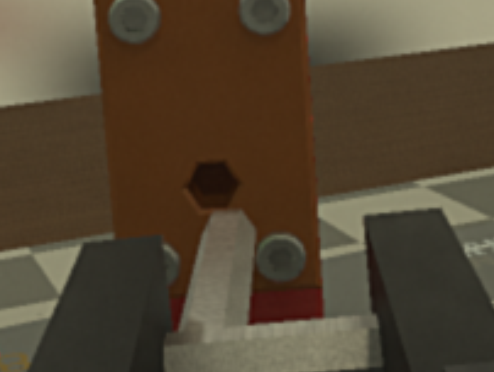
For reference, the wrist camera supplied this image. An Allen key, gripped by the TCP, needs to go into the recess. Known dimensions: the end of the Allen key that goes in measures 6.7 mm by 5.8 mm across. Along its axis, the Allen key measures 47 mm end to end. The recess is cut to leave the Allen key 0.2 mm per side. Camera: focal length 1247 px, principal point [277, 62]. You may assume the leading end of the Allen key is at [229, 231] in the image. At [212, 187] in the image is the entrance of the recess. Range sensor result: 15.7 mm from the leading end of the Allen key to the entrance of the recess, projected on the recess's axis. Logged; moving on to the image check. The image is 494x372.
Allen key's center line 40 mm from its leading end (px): [209, 350]
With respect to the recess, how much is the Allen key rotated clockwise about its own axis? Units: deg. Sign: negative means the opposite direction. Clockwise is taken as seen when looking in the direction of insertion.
-2
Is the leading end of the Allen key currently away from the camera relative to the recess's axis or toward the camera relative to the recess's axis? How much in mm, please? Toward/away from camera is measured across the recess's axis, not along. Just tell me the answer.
away, 1.2 mm
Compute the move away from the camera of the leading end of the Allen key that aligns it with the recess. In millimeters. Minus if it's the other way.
-1.2
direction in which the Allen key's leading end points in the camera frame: [0.01, -0.14, 0.99]
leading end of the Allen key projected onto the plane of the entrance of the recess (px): [231, 197]
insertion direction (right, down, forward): [-0.02, -0.16, 0.99]
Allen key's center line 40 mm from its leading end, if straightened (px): [221, 360]
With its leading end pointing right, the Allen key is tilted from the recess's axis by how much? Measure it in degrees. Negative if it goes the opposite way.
+2
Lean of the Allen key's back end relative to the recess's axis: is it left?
yes
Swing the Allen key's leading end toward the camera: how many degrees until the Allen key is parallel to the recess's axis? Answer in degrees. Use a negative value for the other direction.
+1
